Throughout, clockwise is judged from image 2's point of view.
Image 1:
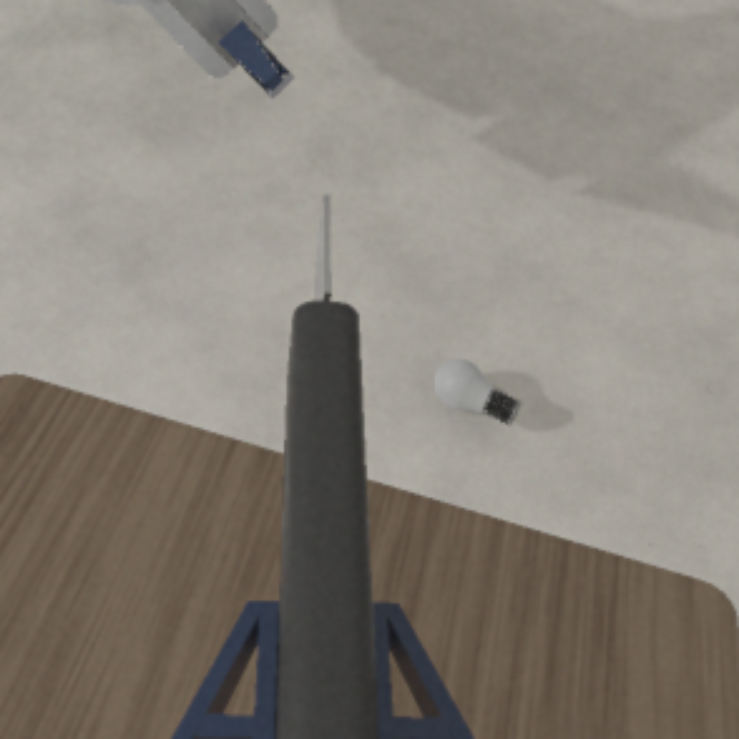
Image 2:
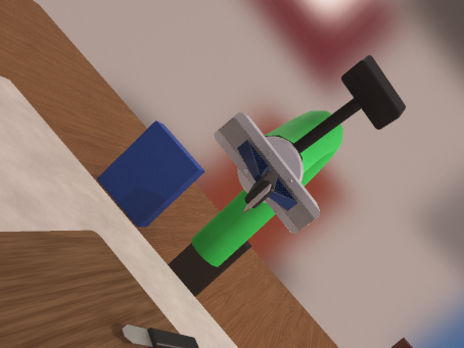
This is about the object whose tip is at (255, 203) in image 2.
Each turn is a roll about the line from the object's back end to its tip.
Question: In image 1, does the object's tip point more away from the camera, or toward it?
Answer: away
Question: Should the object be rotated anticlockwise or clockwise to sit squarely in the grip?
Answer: clockwise
